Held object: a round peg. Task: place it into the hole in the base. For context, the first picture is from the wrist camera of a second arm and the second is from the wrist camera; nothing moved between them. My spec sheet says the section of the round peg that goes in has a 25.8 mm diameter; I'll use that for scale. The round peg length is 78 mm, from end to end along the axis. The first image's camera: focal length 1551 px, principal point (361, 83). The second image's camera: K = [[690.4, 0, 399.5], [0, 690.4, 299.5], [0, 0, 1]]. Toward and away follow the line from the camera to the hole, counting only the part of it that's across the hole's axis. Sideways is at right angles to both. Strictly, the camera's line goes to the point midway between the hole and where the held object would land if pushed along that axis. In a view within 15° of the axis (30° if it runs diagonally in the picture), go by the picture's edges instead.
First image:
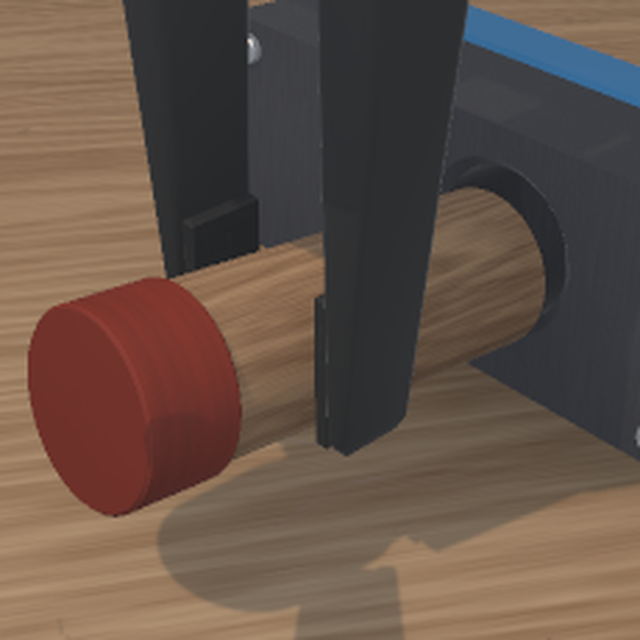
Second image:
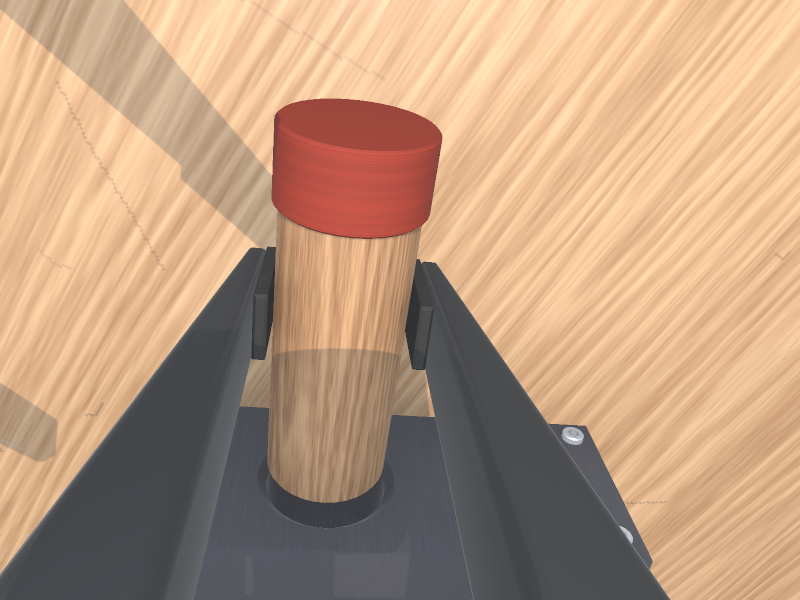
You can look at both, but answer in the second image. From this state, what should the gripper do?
Swing the round peg's rear end 4° away from the camera, pivoting on its tip. Move the round peg 0.5 mm right and 2.5 mm toward the camera. Then push it straight in.
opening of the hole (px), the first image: (495, 246)
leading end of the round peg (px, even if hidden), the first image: (491, 263)
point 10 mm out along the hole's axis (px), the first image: (453, 264)
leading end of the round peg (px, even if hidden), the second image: (325, 464)
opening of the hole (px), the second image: (326, 476)
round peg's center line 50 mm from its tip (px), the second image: (344, 270)
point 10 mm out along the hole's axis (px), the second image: (330, 441)
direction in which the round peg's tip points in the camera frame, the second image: [-0.13, 0.85, 0.51]
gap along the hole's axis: 1.3 mm
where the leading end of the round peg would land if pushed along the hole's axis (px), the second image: (325, 469)
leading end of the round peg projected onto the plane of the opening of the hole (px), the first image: (496, 260)
